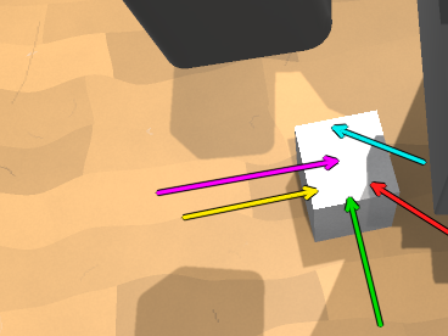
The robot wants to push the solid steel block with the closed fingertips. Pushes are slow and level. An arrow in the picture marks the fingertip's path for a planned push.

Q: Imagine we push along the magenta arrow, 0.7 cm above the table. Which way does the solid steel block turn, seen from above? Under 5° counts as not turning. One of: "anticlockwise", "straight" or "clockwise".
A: clockwise
